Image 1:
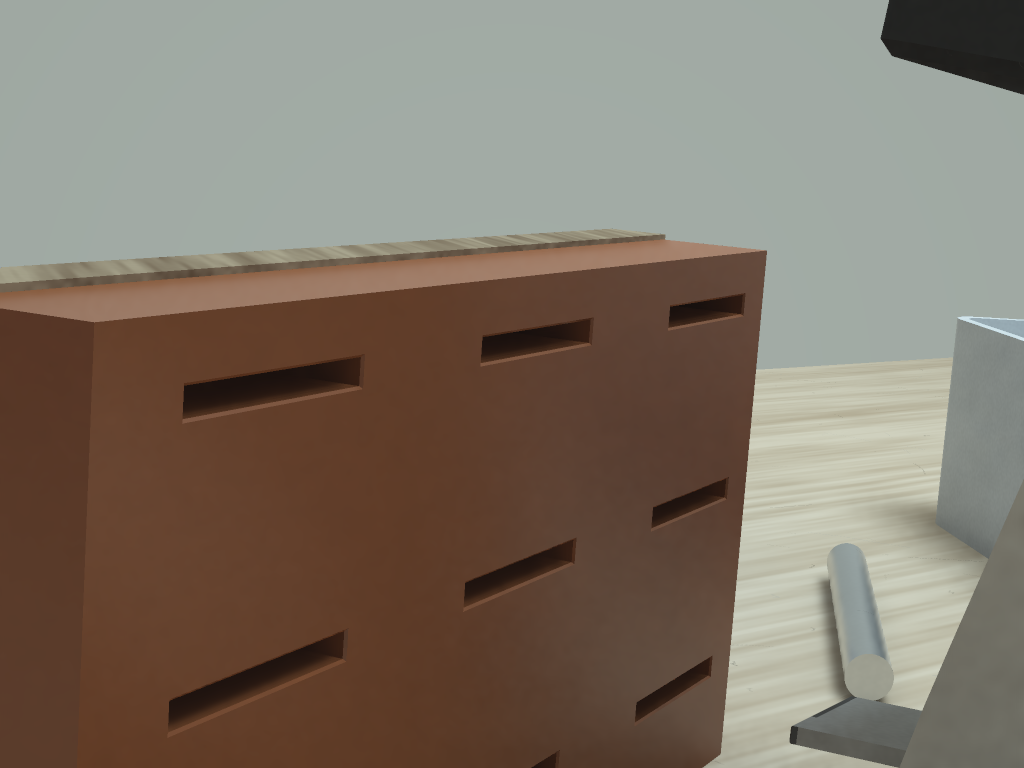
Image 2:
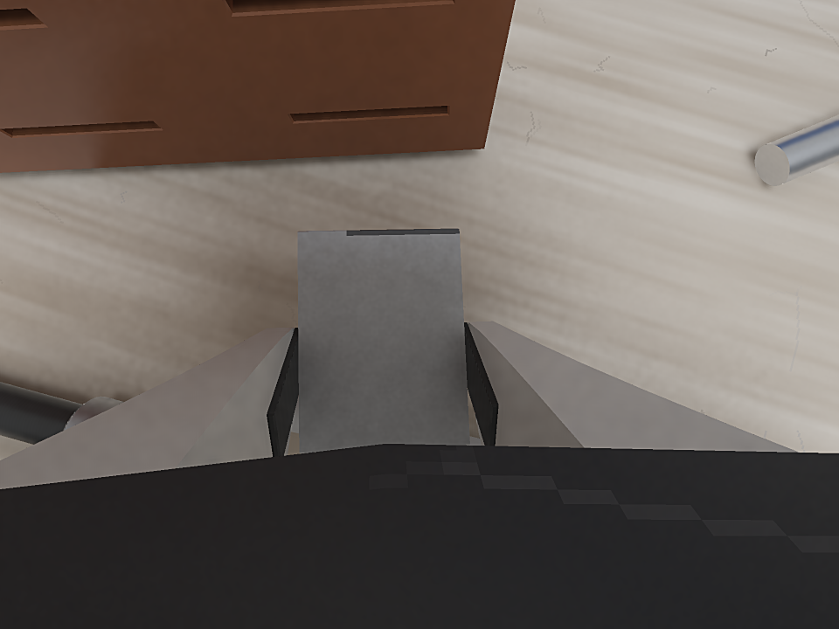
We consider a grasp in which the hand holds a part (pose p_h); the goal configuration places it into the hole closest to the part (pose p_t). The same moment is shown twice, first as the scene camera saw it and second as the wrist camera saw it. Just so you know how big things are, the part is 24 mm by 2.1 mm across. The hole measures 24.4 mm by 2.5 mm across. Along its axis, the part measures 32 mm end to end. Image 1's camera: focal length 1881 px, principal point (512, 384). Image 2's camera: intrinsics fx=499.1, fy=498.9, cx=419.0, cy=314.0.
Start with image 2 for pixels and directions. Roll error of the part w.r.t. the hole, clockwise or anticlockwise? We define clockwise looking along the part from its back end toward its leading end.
Clockwise
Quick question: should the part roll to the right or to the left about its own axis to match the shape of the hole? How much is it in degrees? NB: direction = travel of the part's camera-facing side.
Left, 6°
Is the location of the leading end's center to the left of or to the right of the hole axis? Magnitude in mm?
Right, 1.1 mm
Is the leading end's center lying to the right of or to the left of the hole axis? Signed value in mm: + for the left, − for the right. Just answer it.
-1.1
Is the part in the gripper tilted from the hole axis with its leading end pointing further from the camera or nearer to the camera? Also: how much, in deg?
0°
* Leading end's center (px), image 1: (820, 718)
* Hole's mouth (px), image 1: (675, 689)
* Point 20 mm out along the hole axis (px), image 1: (828, 723)
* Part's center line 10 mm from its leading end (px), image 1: (901, 735)
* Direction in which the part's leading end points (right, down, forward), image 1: [-0.89, -0.13, 0.44]
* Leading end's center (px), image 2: (379, 231)
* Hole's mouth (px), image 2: (369, 114)
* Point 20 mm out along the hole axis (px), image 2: (372, 240)
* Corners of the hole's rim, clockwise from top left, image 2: (289, 114), (448, 106), (447, 114), (293, 122)
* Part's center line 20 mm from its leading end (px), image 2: (383, 364)
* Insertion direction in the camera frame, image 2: [-0.04, -0.99, 0.12]
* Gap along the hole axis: 18.7 mm
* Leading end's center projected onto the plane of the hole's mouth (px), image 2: (376, 114)
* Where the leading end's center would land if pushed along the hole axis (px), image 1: (678, 687)
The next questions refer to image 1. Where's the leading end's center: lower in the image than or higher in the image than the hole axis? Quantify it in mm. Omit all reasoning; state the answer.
Higher, 0.3 mm
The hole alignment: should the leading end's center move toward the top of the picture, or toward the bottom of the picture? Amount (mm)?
Down, 0.3 mm
